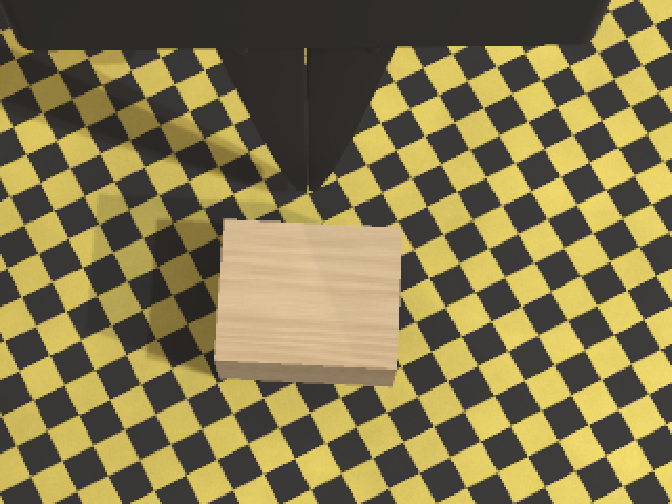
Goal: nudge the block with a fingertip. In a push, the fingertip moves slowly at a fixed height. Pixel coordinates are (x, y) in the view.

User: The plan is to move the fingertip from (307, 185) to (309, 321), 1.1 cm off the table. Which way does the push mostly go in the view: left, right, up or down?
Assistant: down

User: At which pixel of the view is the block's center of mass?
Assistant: (309, 304)

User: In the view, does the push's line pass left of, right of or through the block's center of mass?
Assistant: Through it

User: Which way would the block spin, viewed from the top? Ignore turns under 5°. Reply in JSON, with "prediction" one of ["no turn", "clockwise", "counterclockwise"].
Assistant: {"prediction": "no turn"}
